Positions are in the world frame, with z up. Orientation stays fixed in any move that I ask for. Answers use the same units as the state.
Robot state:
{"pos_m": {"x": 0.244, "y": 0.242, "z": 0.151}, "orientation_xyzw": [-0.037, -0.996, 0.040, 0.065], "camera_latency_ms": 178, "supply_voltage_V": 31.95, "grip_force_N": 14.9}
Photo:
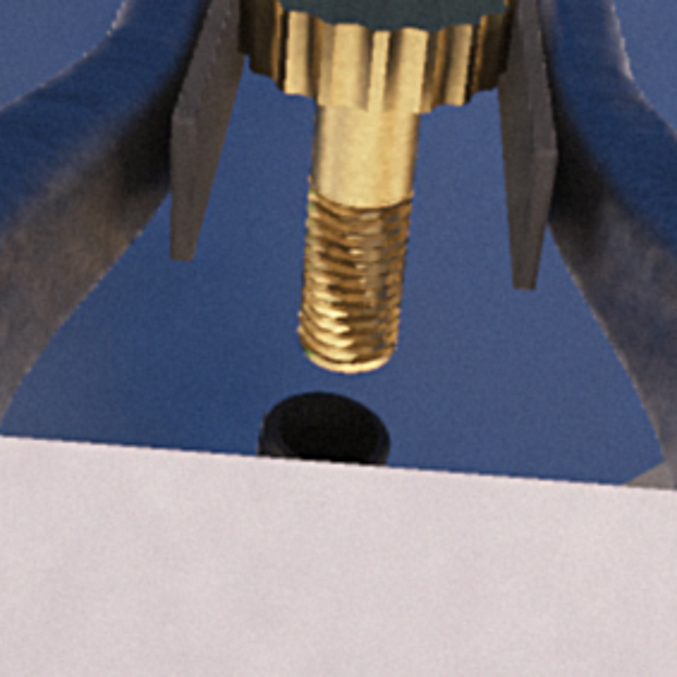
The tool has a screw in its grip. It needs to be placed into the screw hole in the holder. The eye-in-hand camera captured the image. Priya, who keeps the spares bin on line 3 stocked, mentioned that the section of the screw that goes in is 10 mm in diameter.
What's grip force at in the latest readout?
14.9 N
